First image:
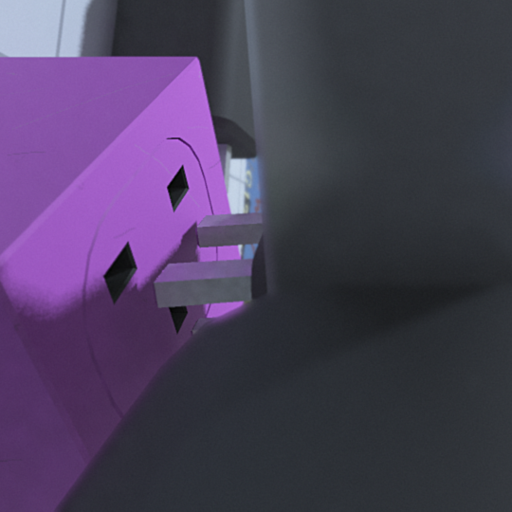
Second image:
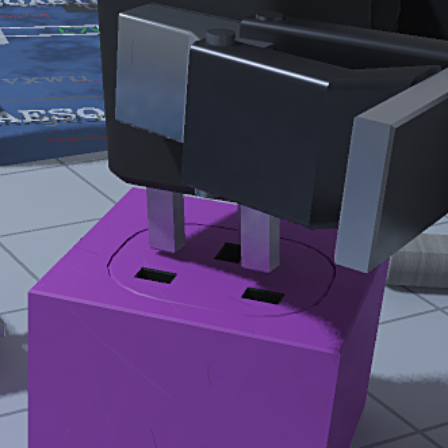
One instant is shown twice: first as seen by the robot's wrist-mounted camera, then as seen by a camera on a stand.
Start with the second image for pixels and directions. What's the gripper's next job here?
Tilt the grasped power adapter's back end 6 degrees right, pivoting on its tip. Twist it 16 degrees counterclockwise, as seen from its back end. Shift the grasped power adapter 2.6 mm left and 6.5 mm toward the camera. Then slide it straight in.
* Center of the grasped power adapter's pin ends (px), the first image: (190, 306)
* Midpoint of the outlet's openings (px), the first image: (166, 271)
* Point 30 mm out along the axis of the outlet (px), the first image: (346, 271)
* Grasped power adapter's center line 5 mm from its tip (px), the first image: (219, 304)
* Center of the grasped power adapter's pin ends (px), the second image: (237, 242)
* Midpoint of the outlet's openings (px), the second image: (222, 266)
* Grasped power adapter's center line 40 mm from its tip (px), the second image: (234, 44)
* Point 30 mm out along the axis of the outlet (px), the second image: (235, 122)
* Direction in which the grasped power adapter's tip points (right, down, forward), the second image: [0.07, 0.87, 0.49]
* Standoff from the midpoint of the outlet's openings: 2.8 mm
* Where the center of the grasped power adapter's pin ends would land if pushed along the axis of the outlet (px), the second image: (236, 254)
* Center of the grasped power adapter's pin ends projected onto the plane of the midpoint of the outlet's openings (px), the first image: (173, 306)
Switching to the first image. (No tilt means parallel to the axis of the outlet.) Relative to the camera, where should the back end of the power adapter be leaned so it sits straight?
Toward the camera
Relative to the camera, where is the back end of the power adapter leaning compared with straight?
Away from the camera
